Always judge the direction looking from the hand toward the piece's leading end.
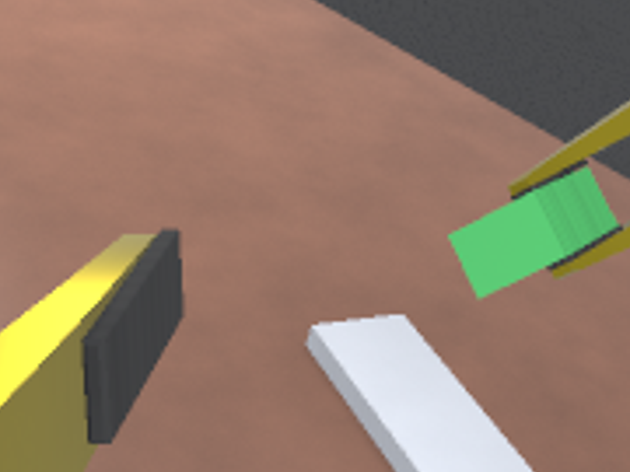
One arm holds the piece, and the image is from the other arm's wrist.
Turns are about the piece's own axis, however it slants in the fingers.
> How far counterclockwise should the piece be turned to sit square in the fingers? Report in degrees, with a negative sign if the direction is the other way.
0
